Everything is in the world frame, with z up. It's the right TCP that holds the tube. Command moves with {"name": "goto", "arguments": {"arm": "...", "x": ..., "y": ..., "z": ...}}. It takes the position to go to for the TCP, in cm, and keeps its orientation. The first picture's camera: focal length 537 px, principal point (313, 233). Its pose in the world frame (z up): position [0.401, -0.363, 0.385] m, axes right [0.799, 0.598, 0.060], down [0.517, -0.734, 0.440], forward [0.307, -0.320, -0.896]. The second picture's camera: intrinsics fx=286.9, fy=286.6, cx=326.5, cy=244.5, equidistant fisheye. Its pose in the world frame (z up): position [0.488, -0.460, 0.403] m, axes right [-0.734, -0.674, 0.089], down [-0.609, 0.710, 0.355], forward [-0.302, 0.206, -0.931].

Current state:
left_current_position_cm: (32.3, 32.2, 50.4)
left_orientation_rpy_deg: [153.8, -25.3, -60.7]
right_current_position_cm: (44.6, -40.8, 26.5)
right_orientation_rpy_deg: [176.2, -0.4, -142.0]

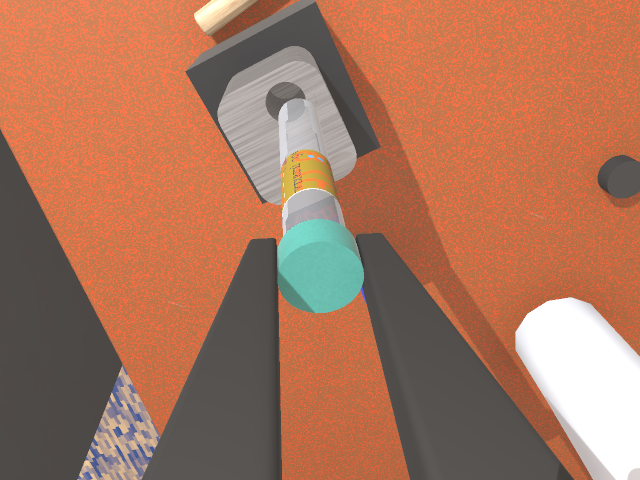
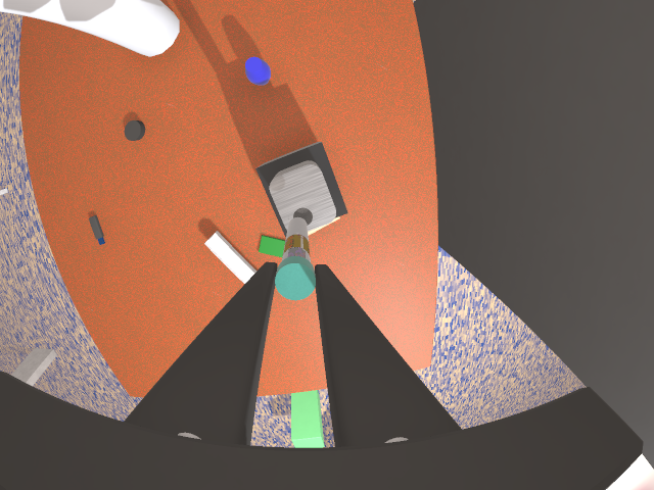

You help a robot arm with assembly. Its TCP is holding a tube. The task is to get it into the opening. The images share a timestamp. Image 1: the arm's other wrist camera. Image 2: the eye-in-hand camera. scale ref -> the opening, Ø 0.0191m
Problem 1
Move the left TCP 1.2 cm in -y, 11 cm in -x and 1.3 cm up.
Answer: {"name": "goto", "arguments": {"arm": "left", "x": 21.3, "y": 31.0, "z": 51.7}}
